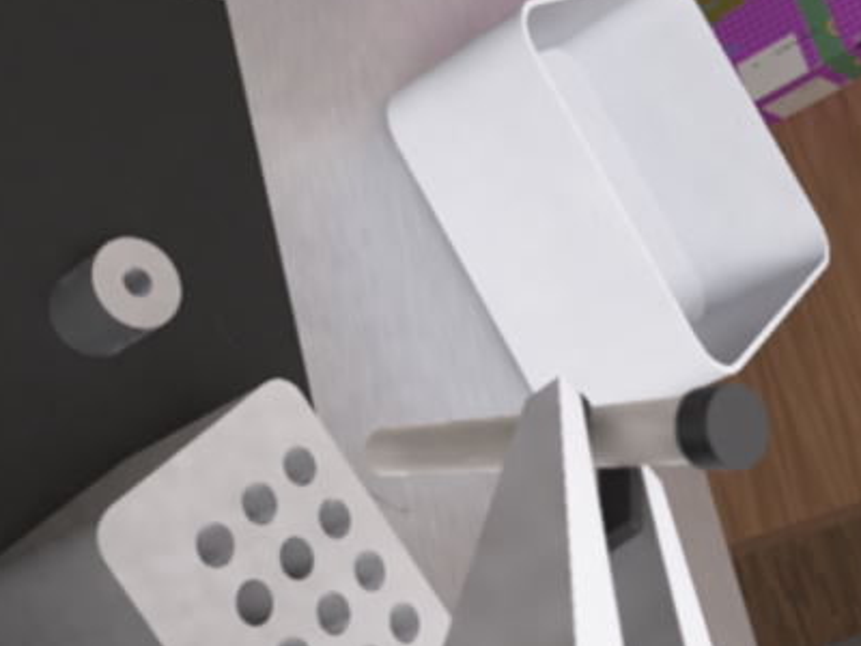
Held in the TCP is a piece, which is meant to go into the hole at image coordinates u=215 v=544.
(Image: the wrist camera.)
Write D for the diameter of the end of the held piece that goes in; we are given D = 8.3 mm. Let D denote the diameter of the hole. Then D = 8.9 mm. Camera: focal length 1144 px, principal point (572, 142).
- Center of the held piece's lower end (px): (383, 451)
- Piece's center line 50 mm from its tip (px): (537, 440)
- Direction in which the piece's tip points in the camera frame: [-0.58, 0.24, 0.78]
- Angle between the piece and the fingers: 51°
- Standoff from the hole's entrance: 46 mm
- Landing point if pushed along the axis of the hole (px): (231, 521)
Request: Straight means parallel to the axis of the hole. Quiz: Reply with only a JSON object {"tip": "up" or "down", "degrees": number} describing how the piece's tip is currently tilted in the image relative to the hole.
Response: {"tip": "up", "degrees": 9}
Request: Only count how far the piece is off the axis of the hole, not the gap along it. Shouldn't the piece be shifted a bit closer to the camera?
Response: Yes
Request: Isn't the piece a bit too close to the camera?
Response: No
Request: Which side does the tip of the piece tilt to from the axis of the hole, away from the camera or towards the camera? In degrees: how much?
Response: Away, 20°
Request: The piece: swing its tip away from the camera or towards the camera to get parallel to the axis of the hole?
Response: Towards
